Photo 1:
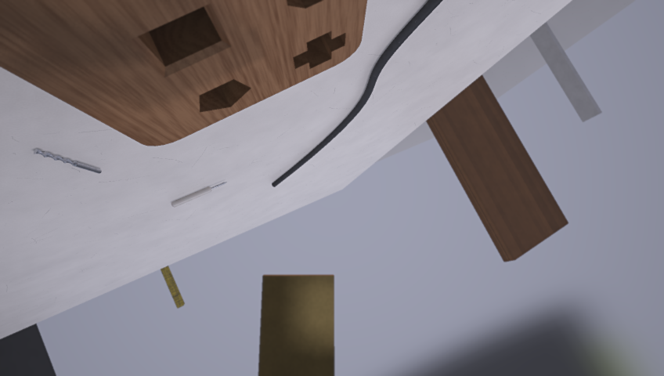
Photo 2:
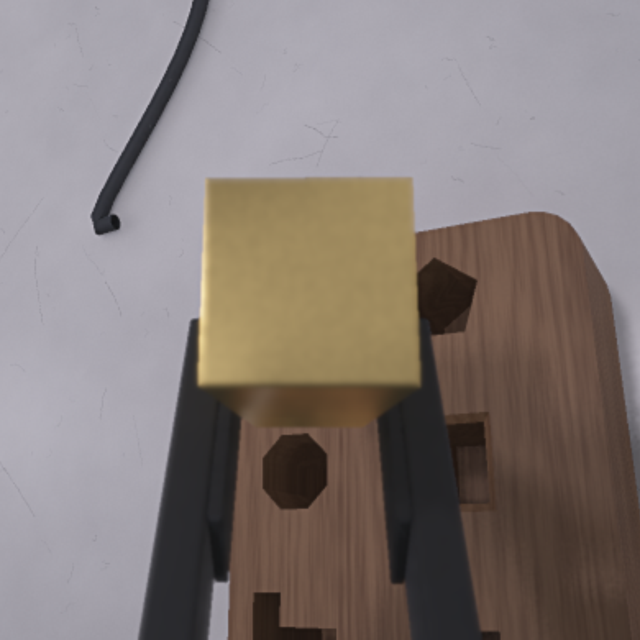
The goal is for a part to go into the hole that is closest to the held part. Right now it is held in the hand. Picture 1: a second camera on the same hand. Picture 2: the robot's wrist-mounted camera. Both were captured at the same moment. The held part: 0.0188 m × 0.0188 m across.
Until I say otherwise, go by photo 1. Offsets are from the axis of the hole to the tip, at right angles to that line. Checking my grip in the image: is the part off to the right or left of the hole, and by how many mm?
Right, 1 mm

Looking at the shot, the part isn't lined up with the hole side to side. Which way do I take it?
Left

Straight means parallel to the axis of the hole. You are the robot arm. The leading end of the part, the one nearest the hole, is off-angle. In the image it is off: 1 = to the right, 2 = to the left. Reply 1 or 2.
1

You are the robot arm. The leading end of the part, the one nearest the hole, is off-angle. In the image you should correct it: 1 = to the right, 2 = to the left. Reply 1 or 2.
2

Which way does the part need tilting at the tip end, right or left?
Left

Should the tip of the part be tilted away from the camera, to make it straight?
No

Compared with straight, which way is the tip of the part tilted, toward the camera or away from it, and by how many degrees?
Away from the camera, 5°

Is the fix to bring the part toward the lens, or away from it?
Toward the lens, 7 mm.
